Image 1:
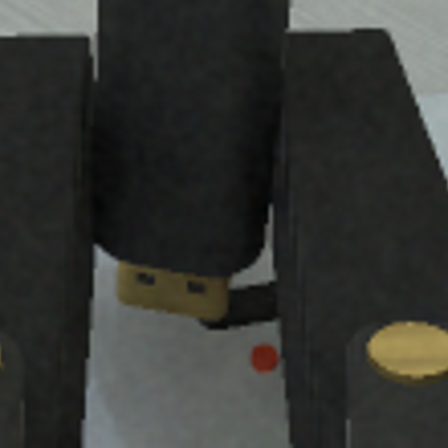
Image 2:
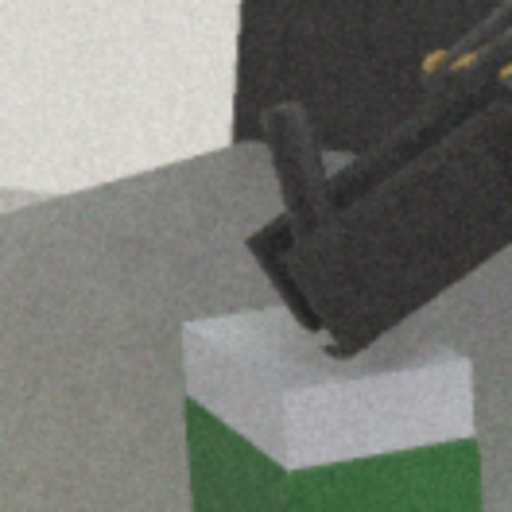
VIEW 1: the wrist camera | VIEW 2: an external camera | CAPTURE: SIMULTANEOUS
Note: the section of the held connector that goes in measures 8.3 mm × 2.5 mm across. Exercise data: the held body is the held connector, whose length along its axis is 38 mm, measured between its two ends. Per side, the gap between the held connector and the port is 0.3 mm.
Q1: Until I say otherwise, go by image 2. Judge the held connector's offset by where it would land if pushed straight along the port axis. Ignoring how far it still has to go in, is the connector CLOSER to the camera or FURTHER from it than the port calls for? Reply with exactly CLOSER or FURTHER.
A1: CLOSER

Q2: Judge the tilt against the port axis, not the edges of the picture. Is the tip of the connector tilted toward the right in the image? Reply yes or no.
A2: yes

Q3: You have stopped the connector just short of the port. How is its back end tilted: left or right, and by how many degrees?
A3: Left, 12°

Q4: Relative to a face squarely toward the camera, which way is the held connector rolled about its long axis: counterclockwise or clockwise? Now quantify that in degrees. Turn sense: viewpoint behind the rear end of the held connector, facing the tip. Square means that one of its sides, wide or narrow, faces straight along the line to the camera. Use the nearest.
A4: Hard to tell from this view: probably between 17° clockwise and 16° counterclockwise. A closer look or another angle would help.

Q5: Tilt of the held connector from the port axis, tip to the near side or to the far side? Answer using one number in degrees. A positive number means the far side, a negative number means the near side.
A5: -7

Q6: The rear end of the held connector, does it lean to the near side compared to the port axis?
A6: No

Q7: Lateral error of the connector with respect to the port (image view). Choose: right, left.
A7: Right

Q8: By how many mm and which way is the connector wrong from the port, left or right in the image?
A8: 2 mm right

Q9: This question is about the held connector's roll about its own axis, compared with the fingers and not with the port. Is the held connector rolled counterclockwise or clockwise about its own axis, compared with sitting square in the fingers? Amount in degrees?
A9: Clockwise, 10°

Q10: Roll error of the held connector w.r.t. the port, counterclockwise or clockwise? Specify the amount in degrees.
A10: Clockwise, 16°

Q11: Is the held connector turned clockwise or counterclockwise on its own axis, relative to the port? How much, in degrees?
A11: Clockwise, 16°

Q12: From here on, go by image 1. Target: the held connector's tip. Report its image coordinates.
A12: x=171, y=301

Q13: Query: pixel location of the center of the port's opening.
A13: x=256, y=303

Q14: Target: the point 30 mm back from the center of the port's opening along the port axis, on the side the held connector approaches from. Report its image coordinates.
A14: x=214, y=54

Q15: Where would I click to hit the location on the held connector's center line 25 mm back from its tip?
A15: x=190, y=43

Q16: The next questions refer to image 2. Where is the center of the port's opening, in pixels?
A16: x=337, y=352

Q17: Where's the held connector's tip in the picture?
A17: x=350, y=348

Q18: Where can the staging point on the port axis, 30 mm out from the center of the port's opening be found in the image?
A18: x=324, y=162

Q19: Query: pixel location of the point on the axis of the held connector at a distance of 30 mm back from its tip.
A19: x=296, y=159

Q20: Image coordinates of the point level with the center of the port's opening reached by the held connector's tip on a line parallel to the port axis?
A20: x=351, y=361

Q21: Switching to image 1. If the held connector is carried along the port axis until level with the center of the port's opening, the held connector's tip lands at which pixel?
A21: x=175, y=316
